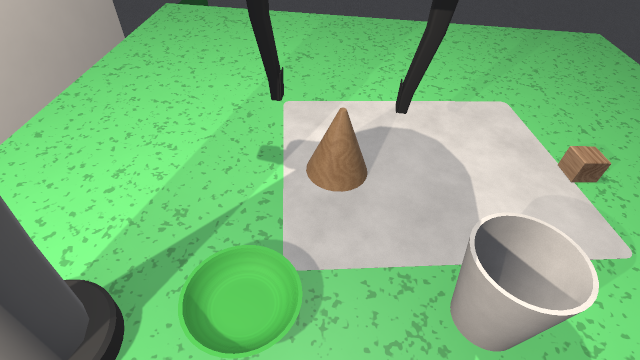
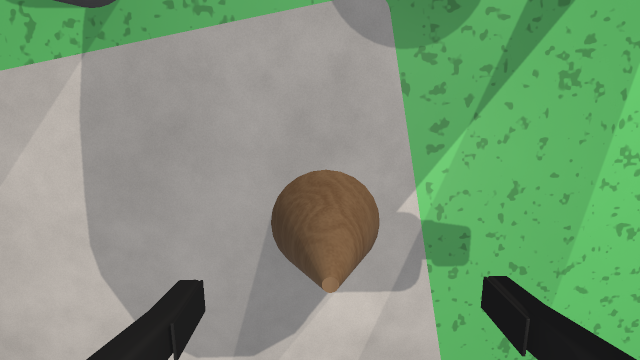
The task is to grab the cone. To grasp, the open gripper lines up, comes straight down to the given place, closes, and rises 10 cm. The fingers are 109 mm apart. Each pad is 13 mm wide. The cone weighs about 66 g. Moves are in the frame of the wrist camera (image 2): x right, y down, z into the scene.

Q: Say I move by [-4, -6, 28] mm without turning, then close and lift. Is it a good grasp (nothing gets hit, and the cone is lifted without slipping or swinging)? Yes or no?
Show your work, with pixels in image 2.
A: Open fingertips: [216, 263] and [446, 260]
Their height above the table: 57 mm
Way in: clear.
The fingers overlap it by 22 mm from their tips.
Width at the pads: 23 mm
Once gripped, the pads press on it about 20° from head-on.
Weight: about 66 g
Center of mass: [326, 235], 0 mm horizontally from the middle of where it's gripped
The pads can hold that.
Answer: Yes
